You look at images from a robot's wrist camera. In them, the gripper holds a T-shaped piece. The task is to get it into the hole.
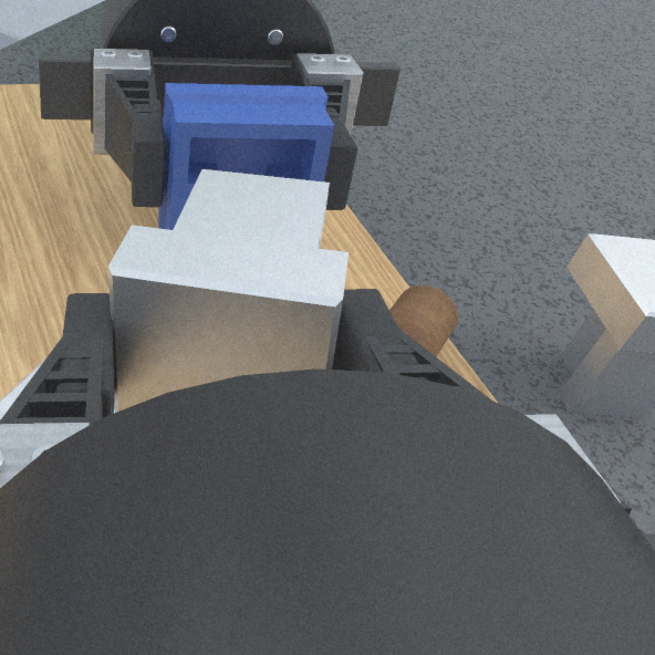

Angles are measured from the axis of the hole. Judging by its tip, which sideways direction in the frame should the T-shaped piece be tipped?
Left
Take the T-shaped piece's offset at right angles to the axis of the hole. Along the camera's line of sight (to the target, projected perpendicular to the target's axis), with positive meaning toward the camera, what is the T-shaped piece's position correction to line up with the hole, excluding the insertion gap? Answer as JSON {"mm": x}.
{"mm": -6.1}
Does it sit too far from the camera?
No.
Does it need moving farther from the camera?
Yes.
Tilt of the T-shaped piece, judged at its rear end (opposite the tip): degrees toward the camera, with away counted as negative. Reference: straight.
6°
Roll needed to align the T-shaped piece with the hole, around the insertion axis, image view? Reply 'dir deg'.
cw 3
